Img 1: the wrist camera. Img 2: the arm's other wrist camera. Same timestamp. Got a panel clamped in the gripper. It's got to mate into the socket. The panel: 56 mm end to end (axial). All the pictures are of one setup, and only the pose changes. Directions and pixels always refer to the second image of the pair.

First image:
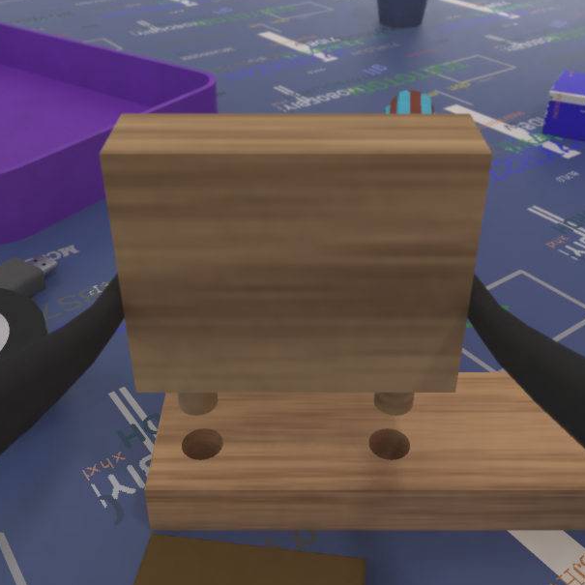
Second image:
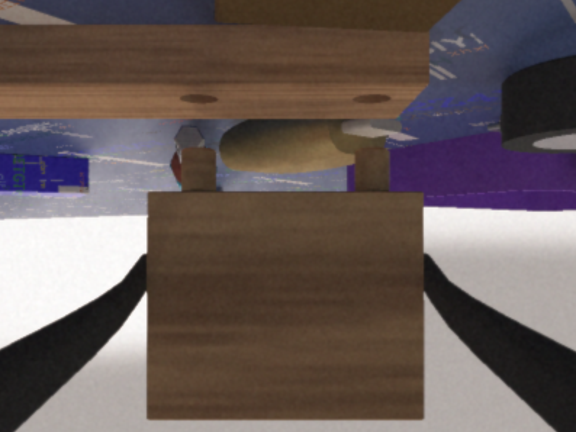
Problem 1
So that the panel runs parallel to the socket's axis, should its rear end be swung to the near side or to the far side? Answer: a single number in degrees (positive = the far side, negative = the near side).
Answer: 0
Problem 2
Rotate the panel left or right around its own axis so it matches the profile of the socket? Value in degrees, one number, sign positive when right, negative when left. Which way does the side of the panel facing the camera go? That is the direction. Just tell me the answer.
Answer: 0
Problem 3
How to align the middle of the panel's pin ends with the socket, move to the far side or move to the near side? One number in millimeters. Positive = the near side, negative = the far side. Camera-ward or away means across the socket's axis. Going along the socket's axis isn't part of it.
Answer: 0.0
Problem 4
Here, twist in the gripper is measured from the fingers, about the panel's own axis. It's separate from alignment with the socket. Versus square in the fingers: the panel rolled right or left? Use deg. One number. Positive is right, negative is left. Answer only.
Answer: 0
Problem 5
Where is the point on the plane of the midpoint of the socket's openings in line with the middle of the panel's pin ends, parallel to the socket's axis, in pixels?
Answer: (285, 99)
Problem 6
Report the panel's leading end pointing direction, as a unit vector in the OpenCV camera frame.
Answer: [0.00, -1.00, 0.01]
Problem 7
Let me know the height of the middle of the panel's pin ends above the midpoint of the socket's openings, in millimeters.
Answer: 10.8 mm

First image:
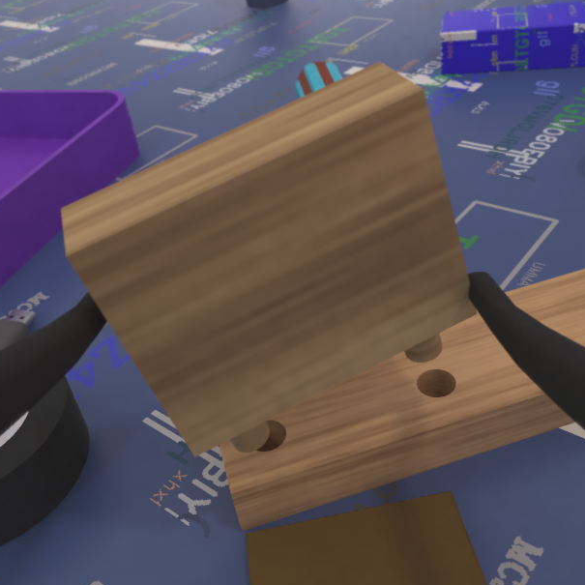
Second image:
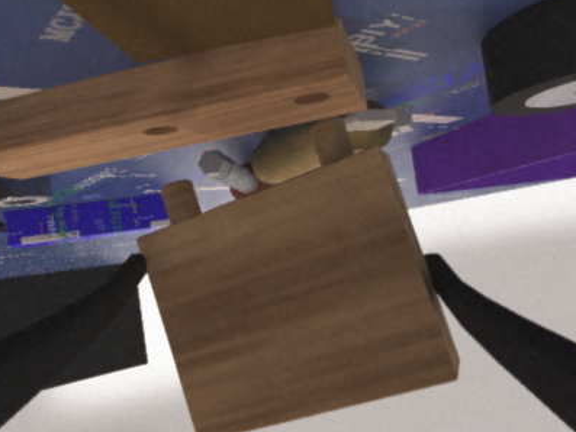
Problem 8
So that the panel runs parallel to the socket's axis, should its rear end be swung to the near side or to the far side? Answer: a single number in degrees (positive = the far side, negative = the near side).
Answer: 3
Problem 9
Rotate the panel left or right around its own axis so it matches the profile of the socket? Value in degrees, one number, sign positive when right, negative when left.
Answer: 4
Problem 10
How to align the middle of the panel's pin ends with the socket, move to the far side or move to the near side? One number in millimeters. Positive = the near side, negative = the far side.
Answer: -5.7
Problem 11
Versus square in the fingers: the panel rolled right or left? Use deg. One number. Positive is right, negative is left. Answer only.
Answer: -19
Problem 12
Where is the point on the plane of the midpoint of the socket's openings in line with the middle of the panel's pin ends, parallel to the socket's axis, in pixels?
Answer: (240, 107)
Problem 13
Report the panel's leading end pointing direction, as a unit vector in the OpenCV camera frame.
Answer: [-0.31, -0.95, 0.08]
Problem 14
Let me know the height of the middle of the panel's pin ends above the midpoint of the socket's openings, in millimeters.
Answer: 10.4 mm

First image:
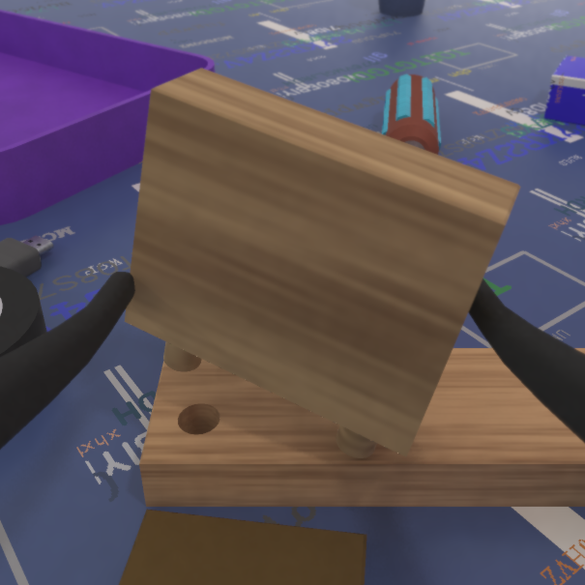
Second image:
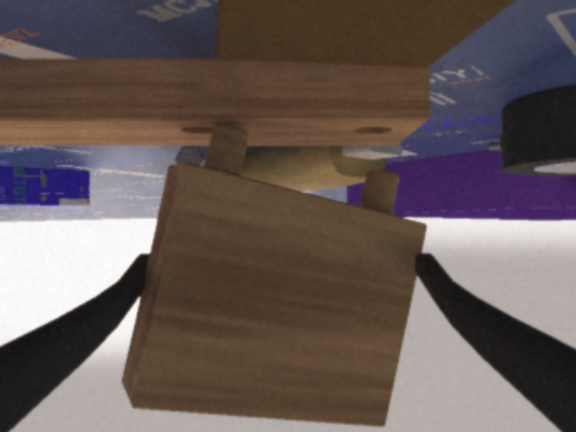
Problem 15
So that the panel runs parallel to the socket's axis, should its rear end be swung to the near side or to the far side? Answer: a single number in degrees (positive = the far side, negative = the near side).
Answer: 1
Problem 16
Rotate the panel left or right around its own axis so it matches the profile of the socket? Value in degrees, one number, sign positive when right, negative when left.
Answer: -24
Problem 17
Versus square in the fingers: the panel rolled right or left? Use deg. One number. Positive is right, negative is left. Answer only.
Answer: 24
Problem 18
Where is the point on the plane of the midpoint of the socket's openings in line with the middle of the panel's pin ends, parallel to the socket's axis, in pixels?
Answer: (312, 130)
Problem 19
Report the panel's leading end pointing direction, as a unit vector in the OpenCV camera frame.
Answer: [0.21, -0.98, 0.01]
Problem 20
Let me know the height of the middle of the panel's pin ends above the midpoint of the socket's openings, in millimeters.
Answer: 4.6 mm

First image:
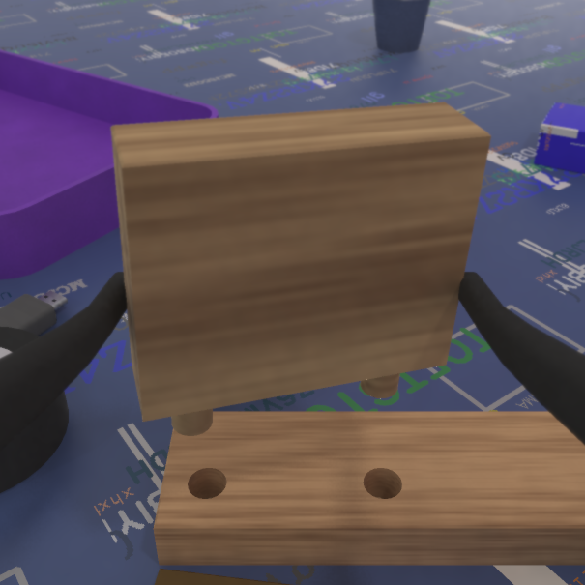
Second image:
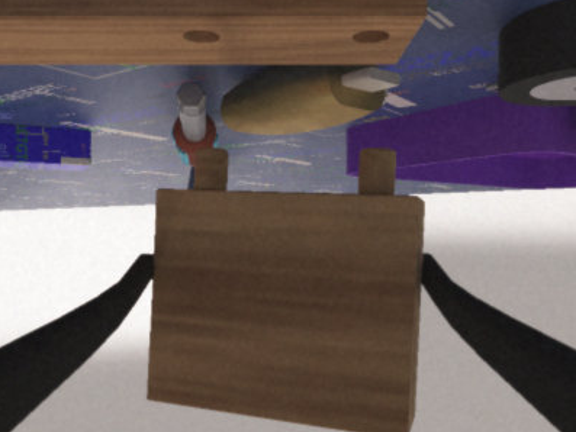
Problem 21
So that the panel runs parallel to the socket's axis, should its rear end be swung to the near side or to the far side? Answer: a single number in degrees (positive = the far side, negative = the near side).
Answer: -1
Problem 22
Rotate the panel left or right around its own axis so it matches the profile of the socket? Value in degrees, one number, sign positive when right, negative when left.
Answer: 18
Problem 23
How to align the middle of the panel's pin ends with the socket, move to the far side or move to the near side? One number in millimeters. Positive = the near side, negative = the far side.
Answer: -2.9
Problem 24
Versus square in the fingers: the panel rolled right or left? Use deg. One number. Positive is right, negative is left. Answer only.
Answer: -18
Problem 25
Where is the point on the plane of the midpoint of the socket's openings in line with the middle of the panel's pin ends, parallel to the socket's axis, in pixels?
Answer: (291, 32)
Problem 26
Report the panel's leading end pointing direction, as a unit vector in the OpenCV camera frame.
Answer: [0.05, -1.00, -0.01]
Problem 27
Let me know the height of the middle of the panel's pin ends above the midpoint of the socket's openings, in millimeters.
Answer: 25.0 mm

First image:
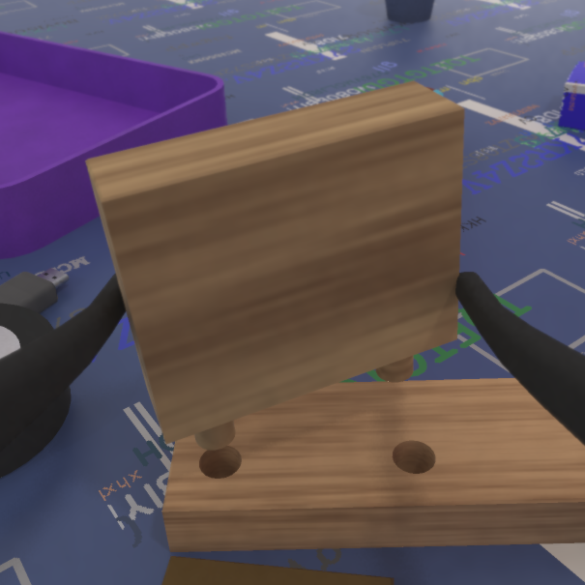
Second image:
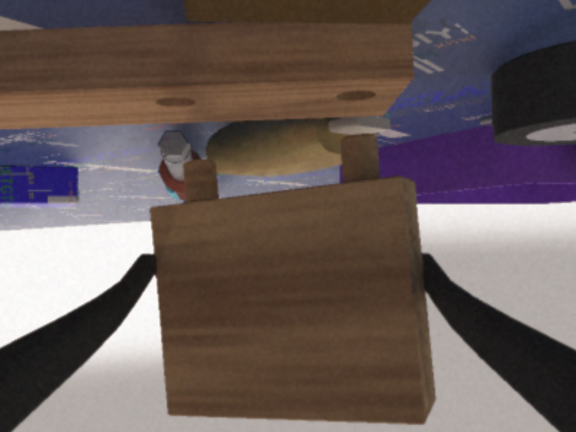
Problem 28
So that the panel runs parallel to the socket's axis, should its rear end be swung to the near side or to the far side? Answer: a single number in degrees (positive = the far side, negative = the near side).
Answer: 0
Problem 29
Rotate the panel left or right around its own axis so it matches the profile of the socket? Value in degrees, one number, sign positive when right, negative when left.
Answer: 22
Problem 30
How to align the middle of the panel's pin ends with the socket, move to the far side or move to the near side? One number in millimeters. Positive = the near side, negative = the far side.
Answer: 5.0
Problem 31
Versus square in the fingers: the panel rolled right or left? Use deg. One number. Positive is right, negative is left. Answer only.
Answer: -22
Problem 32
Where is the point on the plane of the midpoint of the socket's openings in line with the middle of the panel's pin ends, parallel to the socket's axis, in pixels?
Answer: (272, 104)
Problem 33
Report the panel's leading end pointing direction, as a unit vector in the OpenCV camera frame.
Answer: [-0.09, -1.00, 0.01]
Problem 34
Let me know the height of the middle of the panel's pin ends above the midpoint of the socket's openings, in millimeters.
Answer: 9.7 mm

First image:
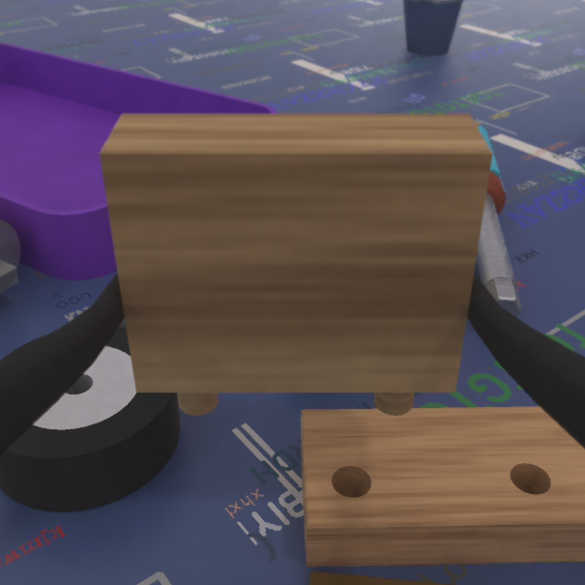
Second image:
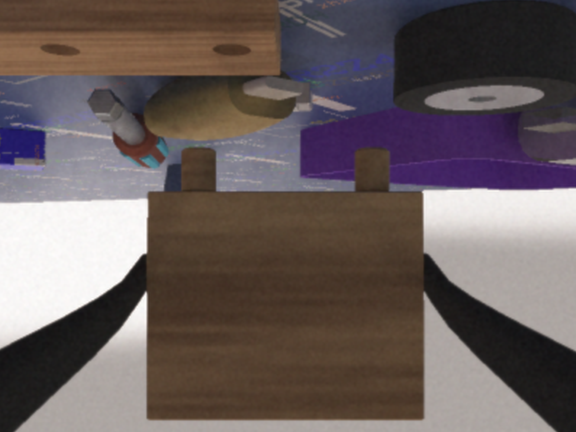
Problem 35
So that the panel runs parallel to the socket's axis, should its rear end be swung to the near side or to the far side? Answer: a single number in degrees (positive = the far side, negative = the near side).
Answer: 1
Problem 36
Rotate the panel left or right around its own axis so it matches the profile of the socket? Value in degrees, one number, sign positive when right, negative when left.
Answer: -2
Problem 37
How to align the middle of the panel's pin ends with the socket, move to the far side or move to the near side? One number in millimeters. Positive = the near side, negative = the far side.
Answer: -4.1
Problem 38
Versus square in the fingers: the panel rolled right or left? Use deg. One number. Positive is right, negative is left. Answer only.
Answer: 0
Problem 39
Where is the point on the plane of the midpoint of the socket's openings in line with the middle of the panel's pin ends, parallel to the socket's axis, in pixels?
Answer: (286, 50)
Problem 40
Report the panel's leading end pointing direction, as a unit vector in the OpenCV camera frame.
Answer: [0.00, -1.00, 0.01]
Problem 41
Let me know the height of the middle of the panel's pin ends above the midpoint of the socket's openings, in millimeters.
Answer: 21.0 mm
